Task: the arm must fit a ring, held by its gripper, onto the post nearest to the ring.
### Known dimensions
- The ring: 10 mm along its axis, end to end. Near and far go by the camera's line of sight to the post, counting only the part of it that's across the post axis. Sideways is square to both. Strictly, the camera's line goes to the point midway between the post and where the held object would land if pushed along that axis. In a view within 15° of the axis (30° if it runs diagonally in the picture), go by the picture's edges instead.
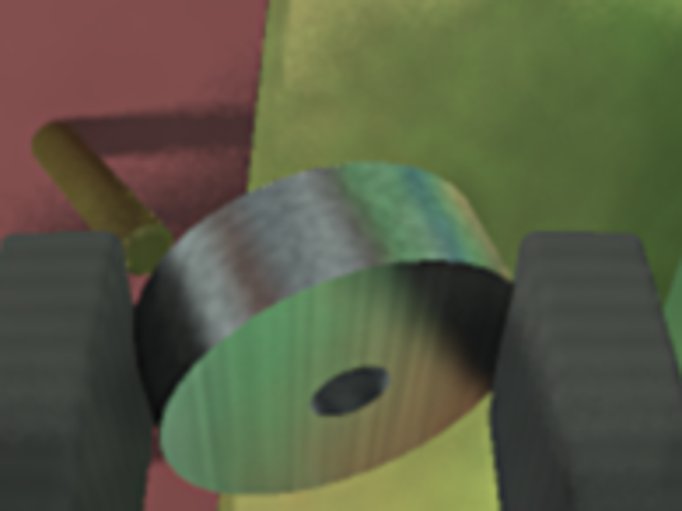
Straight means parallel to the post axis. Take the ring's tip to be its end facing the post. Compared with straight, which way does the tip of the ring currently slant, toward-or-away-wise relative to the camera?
Toward the camera
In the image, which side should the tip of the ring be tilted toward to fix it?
Left
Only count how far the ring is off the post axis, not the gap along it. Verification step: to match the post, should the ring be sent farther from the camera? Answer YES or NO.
YES
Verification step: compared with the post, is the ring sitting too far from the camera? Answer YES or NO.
NO
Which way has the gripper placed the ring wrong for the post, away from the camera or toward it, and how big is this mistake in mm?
Toward the camera, 6.0 mm.
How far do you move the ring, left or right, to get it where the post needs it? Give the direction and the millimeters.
7.8 mm left
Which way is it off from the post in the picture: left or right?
Right
